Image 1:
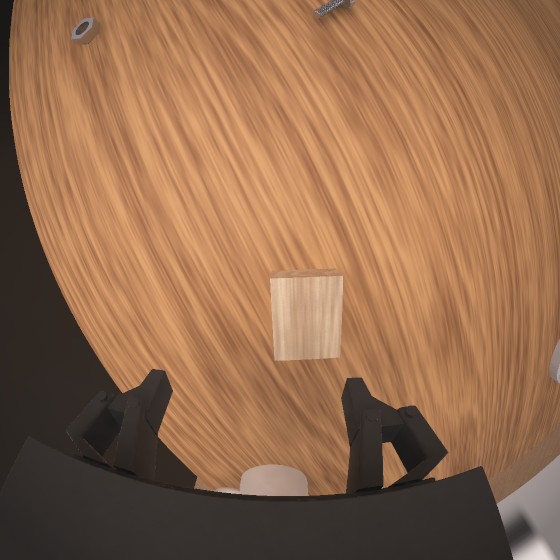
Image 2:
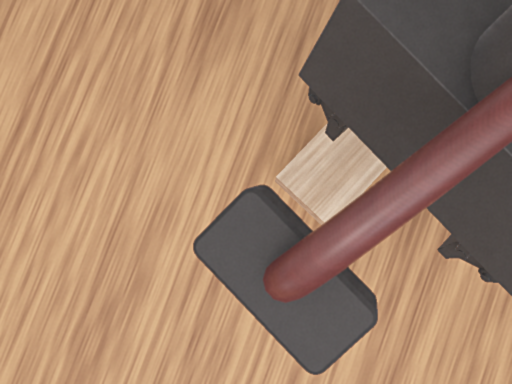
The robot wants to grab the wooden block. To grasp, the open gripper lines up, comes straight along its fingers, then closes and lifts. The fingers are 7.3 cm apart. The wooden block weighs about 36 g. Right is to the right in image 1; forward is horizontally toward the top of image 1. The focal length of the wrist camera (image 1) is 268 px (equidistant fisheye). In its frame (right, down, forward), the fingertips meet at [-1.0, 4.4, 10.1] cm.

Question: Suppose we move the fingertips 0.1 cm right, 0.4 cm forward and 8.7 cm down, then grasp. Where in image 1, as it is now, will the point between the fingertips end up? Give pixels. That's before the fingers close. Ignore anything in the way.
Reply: [267, 307]

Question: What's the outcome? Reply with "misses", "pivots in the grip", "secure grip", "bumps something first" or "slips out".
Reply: bumps something first

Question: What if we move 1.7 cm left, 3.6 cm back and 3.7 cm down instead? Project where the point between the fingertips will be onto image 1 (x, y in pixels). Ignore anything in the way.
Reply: [234, 397]

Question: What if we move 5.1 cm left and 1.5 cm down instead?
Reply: [153, 362]

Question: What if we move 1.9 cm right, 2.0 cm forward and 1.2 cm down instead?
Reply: [300, 333]

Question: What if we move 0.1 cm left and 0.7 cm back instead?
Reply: [251, 401]
